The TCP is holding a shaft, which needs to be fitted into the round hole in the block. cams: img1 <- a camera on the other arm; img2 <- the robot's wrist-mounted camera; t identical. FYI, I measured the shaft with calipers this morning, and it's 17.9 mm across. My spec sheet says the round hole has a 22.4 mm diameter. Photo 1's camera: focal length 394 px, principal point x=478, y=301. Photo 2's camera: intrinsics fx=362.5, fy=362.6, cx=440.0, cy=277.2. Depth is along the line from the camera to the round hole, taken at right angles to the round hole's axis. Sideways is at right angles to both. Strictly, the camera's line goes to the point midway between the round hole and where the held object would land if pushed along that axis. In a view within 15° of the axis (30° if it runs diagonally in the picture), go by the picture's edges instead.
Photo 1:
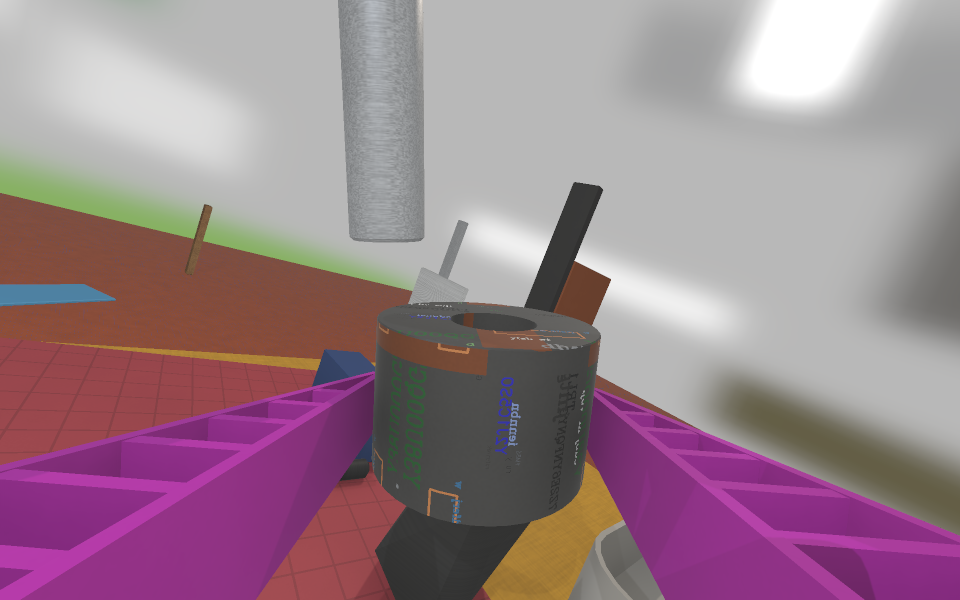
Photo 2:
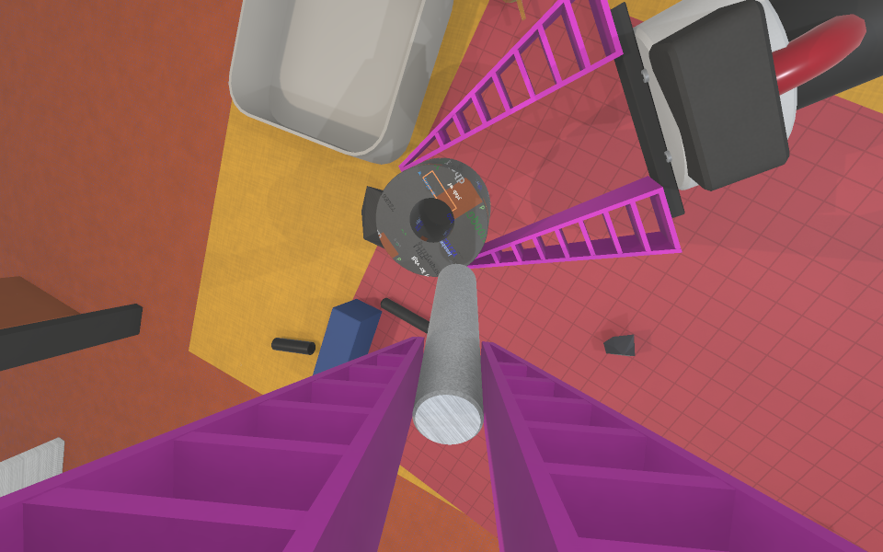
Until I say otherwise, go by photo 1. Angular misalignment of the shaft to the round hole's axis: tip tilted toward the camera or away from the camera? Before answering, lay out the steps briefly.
If it were straight, the shaft would be seen about 89° from end-on
It's seen about 86° from end-on
Its back end leans 89 - 86 = 3° toward the camera, so its tip points away from the camera
So: Away

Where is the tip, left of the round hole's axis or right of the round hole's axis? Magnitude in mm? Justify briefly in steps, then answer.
Tip at x=387, y=239, round hole at x=493, y=321
Gap along the axis ≈ 18.6 mm
Pushed straight in, it lands at x=384, y=314
Its miss has a component of 109.1 px left
Scale that way ≈ 3.94 px/mm
Offset = 109.1 / 3.94 = 27.7 mm
So: Left, 27.7 mm
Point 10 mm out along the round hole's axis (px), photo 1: x=496, y=282
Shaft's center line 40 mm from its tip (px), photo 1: x=382, y=58
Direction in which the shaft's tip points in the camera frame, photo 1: [-0.02, 0.97, 0.22]
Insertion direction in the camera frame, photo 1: [-0.08, 0.99, 0.15]
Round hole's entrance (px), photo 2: x=431, y=220
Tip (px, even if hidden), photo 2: x=456, y=281
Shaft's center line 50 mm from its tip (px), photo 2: x=452, y=341
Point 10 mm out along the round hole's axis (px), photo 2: x=427, y=226
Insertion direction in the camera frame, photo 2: [0.16, -0.39, 0.91]
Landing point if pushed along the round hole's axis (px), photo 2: x=461, y=266

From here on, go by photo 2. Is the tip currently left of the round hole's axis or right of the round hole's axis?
Right
